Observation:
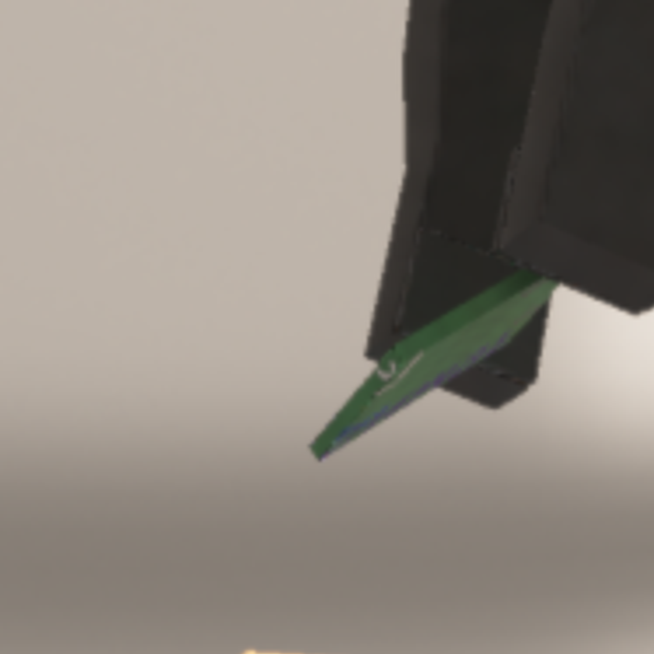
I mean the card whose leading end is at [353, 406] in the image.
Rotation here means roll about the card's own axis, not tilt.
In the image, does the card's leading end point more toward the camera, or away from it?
toward

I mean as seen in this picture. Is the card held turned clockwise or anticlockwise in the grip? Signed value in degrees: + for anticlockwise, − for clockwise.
+8
